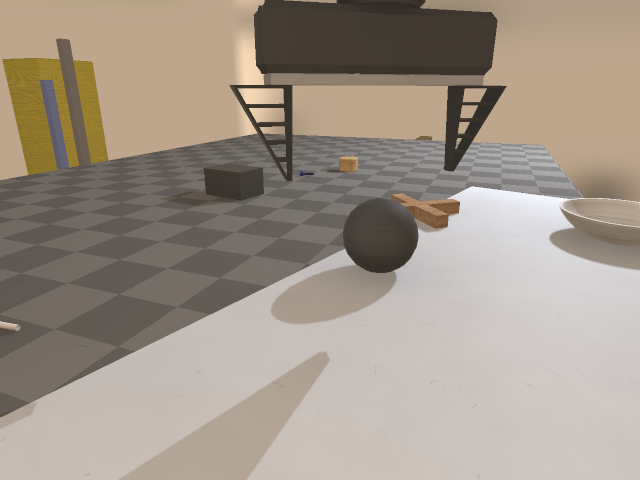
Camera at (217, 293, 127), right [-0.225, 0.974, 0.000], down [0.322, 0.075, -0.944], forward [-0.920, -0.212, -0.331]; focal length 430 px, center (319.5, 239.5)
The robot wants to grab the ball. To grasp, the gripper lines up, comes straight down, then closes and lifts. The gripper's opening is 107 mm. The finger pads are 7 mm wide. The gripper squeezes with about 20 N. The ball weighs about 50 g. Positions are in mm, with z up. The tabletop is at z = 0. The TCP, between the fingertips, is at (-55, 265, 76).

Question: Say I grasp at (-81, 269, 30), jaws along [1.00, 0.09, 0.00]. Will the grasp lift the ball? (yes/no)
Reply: yes

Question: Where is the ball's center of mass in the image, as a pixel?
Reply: (380, 235)
